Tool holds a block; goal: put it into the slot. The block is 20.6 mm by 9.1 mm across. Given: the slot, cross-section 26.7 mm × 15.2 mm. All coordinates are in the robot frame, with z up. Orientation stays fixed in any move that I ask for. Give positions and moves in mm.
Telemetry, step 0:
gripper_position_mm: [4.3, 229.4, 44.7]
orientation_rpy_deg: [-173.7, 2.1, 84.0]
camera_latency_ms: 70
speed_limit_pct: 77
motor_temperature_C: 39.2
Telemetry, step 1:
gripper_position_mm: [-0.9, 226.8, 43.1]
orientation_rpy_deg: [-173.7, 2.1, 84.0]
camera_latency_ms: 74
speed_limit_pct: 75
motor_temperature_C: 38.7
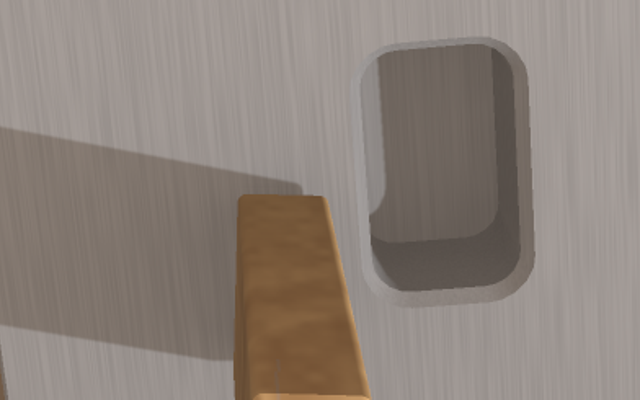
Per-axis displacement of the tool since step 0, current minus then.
[-5.2, -2.6, -1.6]
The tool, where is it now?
[-0.9, 226.8, 43.1]
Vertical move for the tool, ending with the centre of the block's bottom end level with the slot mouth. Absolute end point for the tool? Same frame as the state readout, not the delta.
[-0.9, 226.8, 41.1]
